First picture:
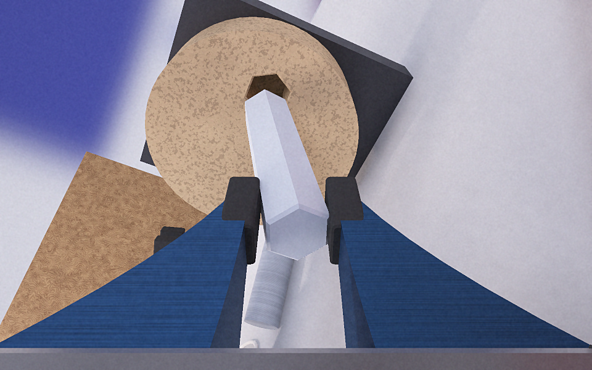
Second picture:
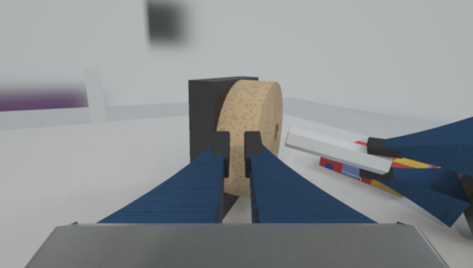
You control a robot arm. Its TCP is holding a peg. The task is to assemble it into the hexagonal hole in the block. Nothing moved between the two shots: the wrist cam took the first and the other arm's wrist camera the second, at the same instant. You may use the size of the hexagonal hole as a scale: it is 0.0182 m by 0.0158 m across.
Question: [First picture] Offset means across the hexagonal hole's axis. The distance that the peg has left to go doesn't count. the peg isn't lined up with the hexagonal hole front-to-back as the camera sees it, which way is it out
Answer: back, away from the camera
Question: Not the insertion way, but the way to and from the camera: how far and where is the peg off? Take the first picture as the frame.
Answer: 3.0 mm too far from the camera
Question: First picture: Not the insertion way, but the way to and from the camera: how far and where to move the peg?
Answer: 3.0 mm closer to the camera
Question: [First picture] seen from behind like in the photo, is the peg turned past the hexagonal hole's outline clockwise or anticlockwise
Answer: anticlockwise
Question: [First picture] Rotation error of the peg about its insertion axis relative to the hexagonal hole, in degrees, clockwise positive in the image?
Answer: -23
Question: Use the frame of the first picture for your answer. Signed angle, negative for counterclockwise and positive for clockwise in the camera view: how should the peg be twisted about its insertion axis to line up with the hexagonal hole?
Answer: 23°
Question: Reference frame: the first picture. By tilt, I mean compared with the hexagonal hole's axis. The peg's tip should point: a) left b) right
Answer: b
